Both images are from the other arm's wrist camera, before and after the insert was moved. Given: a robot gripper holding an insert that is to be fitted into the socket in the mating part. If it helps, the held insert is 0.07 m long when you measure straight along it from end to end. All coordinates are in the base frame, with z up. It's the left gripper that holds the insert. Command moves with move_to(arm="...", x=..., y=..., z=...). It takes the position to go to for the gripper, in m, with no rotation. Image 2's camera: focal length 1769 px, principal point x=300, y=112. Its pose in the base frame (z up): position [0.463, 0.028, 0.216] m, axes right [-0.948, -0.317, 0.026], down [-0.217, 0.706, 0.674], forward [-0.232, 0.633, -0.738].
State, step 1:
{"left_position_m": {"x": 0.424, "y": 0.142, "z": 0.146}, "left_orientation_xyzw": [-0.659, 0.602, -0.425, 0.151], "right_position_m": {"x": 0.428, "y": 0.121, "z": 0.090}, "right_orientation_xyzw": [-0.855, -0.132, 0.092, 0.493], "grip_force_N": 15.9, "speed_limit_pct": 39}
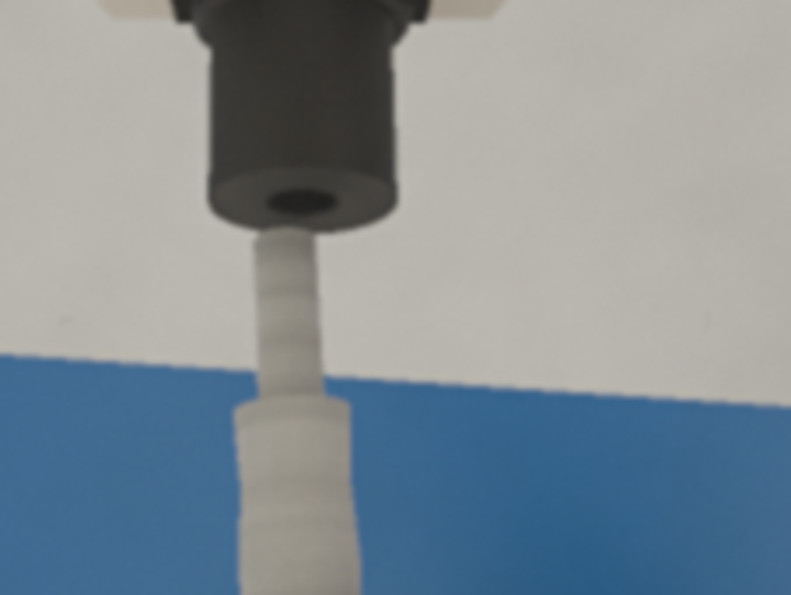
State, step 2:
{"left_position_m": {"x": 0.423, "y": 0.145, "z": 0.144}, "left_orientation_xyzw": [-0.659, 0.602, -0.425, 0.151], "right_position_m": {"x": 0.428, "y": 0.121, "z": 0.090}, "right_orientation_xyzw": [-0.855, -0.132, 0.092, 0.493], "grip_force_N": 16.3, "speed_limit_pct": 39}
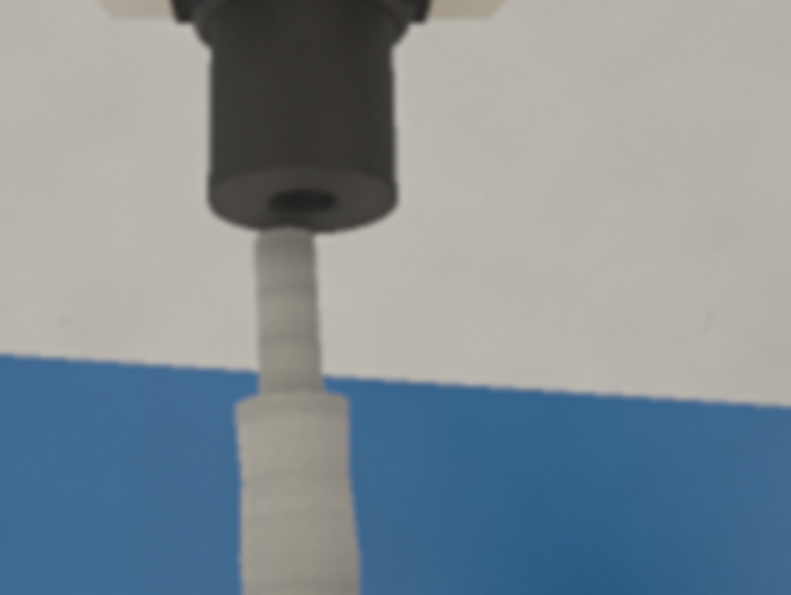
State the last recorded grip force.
16.3 N
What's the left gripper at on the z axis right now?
0.144
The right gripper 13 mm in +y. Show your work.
Now at {"x": 0.428, "y": 0.121, "z": 0.090}
Move by {"x": 0.000, "y": 0.013, "z": 0.000}
x: 0.428 + 0.000 = 0.428
y: 0.121 + 0.013 = 0.134
z: 0.090 + 0.000 = 0.090
So: move_to(arm="right", x=0.428, y=0.134, z=0.090)
